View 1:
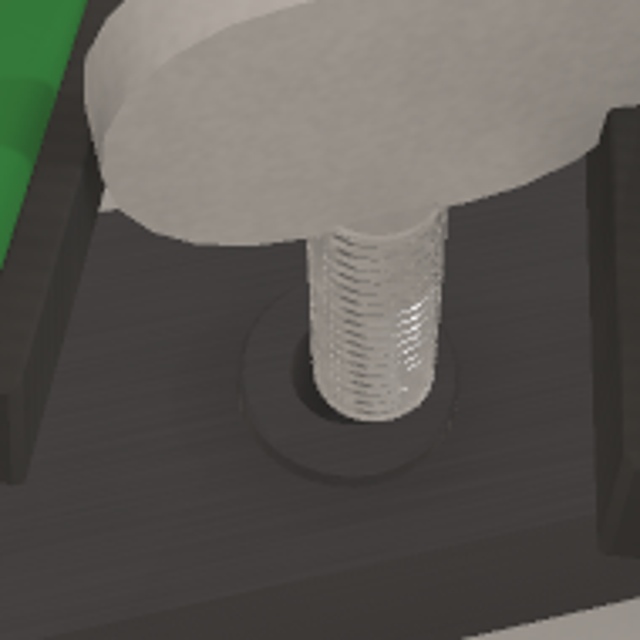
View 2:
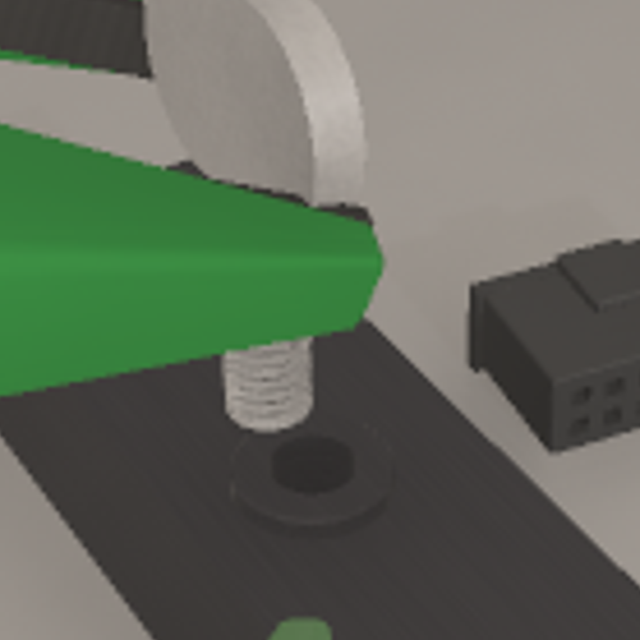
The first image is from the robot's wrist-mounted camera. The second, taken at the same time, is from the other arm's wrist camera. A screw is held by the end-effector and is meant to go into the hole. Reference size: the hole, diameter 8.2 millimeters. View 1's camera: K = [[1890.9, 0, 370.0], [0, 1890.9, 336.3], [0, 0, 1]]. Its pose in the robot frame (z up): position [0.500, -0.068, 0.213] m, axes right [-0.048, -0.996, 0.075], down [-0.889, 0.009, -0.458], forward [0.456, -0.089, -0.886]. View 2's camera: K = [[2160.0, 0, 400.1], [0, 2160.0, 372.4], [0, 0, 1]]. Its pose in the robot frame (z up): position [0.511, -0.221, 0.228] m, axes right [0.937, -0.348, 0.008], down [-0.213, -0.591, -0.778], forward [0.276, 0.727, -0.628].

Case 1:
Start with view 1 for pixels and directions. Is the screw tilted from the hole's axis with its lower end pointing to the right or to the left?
right
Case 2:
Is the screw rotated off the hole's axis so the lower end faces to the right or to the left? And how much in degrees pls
right, 4°
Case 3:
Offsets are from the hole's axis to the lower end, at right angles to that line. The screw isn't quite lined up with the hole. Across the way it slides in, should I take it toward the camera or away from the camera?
away
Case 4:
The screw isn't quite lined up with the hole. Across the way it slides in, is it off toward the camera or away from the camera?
toward
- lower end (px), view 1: (373, 368)
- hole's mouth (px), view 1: (349, 370)
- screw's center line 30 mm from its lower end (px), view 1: (379, 100)
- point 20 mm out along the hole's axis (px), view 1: (371, 222)
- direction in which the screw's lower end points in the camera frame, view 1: [-0.01, 0.46, 0.89]
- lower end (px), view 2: (269, 406)
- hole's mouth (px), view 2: (312, 464)
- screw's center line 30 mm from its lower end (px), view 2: (252, 108)
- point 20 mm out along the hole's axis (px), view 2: (308, 291)
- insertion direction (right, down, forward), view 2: [-0.01, 0.78, 0.63]
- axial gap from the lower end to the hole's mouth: 8.8 mm
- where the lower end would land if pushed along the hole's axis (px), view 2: (272, 479)
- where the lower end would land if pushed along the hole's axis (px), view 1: (363, 426)
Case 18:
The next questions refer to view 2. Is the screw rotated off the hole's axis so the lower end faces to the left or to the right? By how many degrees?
right, 1°
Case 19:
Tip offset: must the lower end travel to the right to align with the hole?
yes
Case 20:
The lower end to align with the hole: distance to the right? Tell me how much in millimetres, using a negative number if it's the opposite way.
+3.8
